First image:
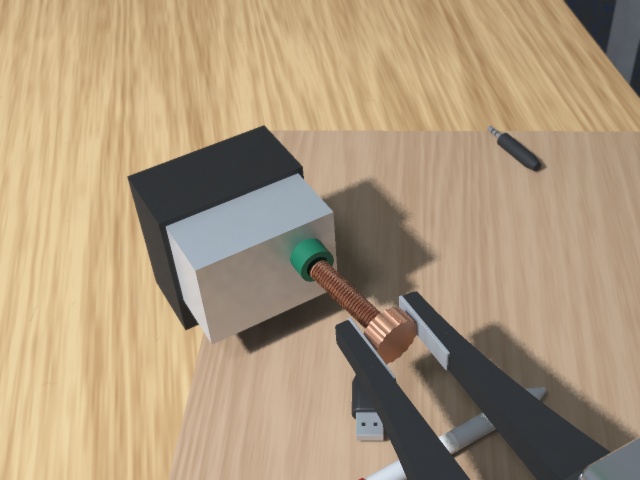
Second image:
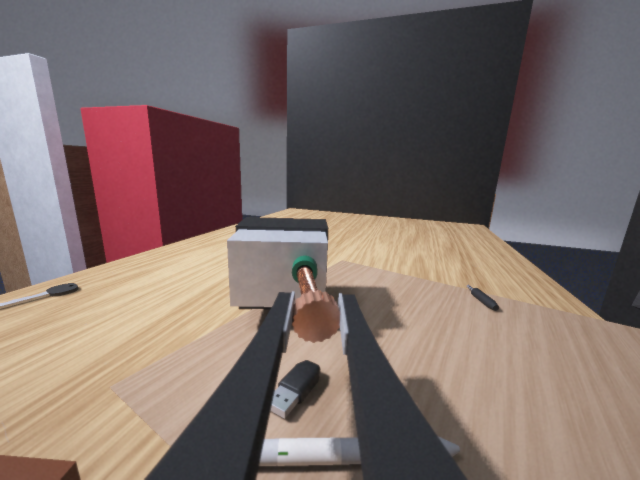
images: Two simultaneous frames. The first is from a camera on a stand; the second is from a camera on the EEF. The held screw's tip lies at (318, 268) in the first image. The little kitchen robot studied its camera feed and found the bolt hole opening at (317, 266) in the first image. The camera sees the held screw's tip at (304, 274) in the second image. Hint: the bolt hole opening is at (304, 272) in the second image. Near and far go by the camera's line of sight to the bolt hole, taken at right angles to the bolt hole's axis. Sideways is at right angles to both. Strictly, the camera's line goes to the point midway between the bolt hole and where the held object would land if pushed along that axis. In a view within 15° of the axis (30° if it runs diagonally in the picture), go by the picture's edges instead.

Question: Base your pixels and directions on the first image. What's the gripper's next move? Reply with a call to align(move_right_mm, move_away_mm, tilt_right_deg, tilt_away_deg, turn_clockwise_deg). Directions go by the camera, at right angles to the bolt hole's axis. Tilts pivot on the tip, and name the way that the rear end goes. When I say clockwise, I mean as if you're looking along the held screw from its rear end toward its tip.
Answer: align(0.3, -0.6, -6, -6, 0)
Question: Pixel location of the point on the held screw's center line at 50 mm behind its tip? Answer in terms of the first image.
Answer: (390, 337)
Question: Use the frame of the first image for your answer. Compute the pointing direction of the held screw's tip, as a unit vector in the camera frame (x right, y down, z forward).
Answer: [-0.61, -0.56, 0.56]
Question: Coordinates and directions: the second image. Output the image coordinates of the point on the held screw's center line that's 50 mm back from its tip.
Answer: (316, 317)
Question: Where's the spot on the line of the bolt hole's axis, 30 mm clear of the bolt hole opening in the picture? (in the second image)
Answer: (303, 292)
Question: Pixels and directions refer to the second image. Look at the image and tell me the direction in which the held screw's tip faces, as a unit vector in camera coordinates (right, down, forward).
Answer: [-0.17, -0.31, 0.94]
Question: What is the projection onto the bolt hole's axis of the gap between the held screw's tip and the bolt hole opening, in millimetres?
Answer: 0.8 mm
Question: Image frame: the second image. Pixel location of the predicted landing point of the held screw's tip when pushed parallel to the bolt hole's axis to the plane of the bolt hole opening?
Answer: (304, 273)
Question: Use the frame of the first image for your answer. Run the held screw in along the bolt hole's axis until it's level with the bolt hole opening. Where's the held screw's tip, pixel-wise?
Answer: (317, 267)
